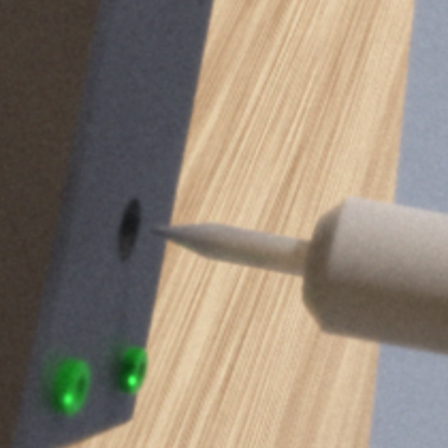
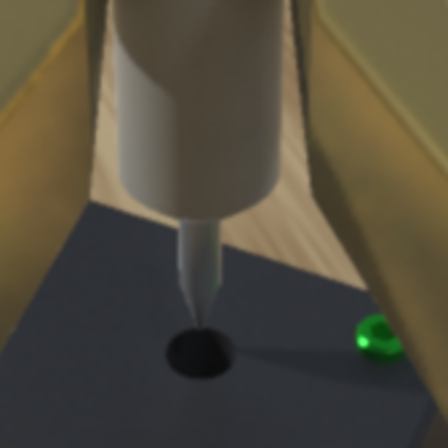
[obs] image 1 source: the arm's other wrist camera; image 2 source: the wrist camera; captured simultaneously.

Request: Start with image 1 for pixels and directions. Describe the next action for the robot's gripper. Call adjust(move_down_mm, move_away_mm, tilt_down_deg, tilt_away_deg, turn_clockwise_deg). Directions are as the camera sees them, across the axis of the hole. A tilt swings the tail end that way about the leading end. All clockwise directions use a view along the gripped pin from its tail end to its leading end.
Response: adjust(0.4, -0.8, 0, 0, 0)

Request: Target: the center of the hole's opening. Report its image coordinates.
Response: [129, 230]

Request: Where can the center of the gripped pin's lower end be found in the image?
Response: [153, 229]

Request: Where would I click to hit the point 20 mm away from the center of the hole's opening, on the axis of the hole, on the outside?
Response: [379, 277]

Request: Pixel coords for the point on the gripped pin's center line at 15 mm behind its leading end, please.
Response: [339, 265]

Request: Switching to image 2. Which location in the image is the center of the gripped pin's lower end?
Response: [200, 328]

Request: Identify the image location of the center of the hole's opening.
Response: [200, 353]

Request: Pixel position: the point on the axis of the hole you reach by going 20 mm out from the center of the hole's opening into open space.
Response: [198, 131]

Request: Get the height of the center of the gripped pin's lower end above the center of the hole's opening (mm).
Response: 1.6

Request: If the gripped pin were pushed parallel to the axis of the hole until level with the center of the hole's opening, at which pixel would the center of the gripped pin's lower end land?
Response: [200, 344]

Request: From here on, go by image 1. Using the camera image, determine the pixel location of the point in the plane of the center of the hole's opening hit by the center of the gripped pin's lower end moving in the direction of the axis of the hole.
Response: [133, 226]

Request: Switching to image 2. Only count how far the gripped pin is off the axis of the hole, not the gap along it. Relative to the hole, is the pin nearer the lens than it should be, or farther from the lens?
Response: Farther

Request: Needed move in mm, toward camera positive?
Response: 0.9 mm
